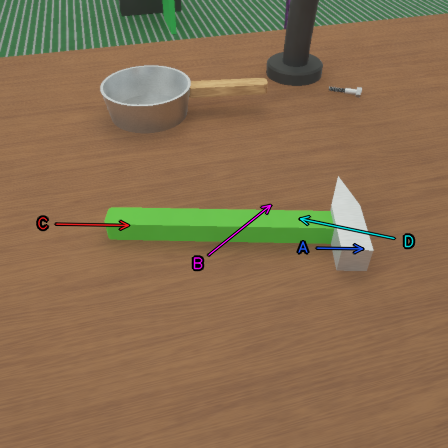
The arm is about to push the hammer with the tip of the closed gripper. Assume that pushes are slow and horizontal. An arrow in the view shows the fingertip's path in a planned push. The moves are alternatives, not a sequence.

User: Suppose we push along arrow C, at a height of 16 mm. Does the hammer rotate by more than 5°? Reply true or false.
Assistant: false

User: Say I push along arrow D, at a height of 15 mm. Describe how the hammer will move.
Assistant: It slides along with almost no turn.
